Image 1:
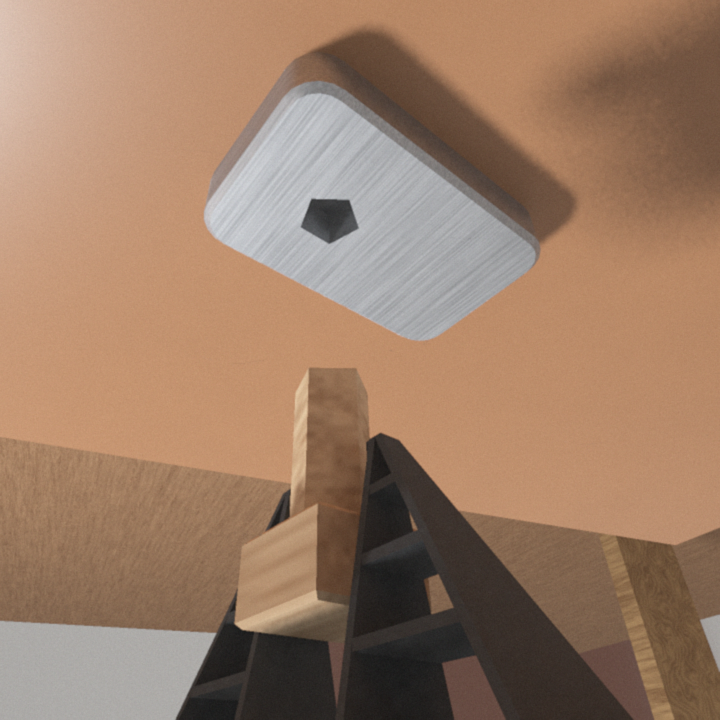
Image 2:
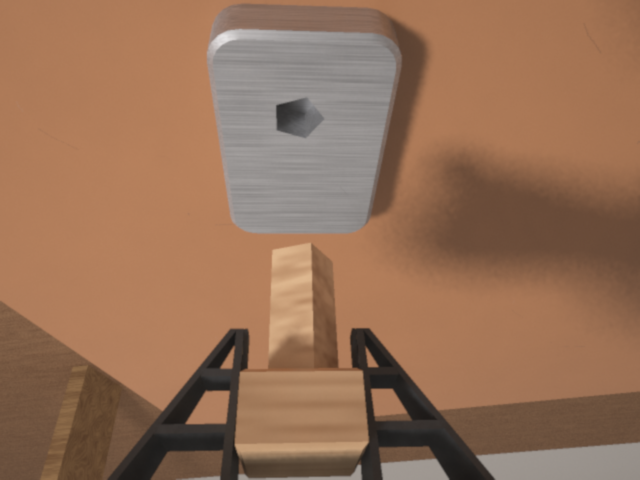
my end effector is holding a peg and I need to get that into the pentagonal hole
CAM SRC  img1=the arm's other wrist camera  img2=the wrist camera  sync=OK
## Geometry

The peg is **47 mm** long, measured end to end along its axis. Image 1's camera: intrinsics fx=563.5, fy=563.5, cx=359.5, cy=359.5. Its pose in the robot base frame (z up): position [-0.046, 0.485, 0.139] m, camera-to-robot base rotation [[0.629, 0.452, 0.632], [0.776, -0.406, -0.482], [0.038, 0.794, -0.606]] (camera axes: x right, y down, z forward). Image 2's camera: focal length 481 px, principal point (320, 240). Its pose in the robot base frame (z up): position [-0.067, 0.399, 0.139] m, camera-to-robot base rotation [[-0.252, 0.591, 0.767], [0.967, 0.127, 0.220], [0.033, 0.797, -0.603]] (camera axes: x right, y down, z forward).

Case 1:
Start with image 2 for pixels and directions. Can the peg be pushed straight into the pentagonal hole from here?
Yes. It's lined up and straight, so push it straight in.
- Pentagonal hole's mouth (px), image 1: (329, 220)
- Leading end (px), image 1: (331, 386)
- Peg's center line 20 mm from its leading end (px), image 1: (332, 472)
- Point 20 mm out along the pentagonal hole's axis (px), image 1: (330, 271)
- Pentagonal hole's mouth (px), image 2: (298, 118)
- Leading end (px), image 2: (299, 261)
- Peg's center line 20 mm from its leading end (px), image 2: (300, 335)
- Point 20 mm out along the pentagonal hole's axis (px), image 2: (298, 162)
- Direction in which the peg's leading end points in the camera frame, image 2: [-0.03, -0.79, 0.61]
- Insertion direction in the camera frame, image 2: [-0.03, -0.80, 0.60]
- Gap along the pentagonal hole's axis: 55 mm
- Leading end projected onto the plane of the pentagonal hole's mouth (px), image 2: (298, 118)
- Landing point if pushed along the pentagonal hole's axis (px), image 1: (330, 219)
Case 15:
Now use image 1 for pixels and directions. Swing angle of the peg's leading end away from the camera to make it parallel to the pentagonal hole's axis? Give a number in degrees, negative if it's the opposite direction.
0
